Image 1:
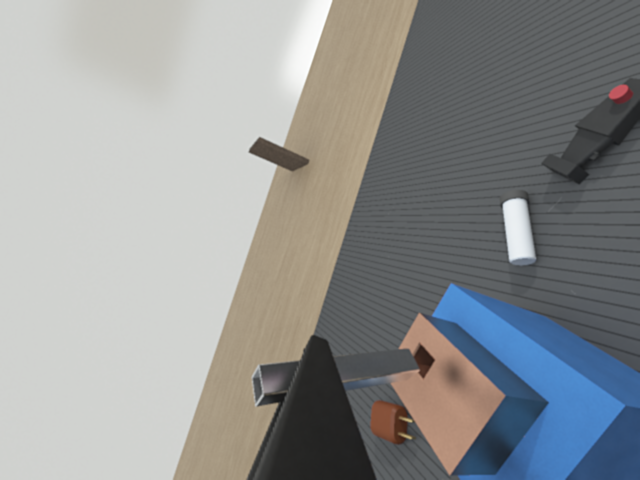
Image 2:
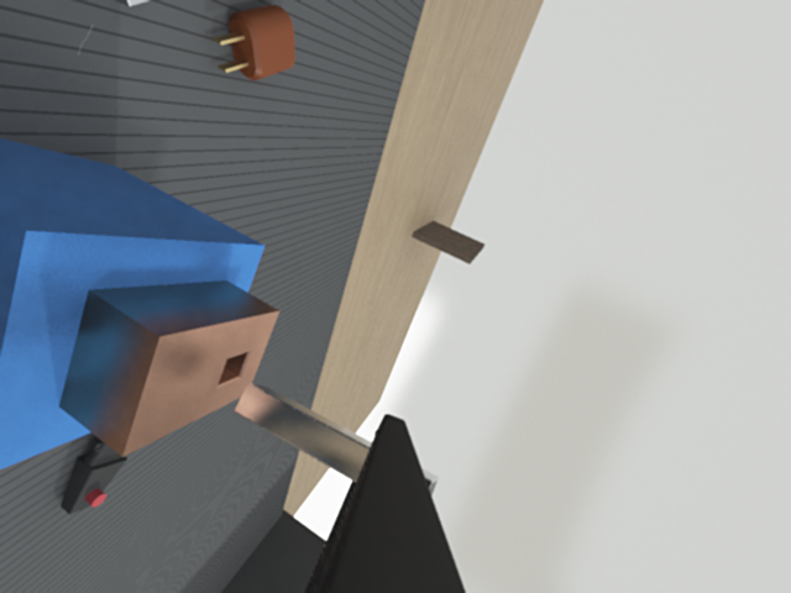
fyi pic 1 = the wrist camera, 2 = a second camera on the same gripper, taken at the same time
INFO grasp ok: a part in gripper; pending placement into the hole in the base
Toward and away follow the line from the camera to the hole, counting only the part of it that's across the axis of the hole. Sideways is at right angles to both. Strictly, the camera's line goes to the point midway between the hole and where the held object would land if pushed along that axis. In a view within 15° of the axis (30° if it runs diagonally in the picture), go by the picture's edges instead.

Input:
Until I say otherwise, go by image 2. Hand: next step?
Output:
Tilt the part's tail end 4° down in the image and 13° away from the camera, pivoting on its tip. Twist it 23° counterclockwise, as seen from its tail end. Move the part 5 mm up in the image and 4 mm away from the camera. Then slide it straight in.
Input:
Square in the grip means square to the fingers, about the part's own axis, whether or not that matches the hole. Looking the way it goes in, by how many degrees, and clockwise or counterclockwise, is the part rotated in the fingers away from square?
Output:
It's rotated 22° clockwise away from square.
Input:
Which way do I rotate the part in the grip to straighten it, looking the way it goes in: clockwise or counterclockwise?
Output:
counterclockwise
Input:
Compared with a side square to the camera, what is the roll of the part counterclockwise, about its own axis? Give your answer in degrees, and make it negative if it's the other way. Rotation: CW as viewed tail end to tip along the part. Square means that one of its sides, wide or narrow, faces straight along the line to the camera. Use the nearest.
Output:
13
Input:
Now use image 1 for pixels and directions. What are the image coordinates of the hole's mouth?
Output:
(420, 361)
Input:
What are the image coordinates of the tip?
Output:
(407, 364)
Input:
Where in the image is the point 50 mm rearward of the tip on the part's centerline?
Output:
(302, 379)
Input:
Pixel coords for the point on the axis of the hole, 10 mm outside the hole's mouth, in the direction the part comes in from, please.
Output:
(404, 357)
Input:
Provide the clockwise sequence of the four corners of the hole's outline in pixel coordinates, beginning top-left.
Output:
(419, 343), (433, 359), (422, 379), (408, 362)
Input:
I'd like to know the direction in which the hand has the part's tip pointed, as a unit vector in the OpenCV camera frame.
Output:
[0.88, 0.09, 0.47]
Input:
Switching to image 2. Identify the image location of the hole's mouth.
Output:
(234, 369)
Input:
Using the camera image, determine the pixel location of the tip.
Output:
(251, 398)
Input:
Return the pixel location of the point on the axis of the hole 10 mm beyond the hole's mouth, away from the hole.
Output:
(255, 383)
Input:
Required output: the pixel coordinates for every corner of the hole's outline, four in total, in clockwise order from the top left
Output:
(228, 360), (249, 352), (240, 377), (218, 386)
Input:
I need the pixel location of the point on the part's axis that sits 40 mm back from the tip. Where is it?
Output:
(348, 452)
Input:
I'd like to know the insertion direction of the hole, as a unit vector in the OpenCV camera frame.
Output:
[-0.86, -0.45, 0.23]
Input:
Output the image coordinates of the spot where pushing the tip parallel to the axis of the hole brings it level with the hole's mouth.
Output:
(219, 378)
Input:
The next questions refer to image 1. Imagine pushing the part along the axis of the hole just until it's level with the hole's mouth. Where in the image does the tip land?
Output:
(430, 368)
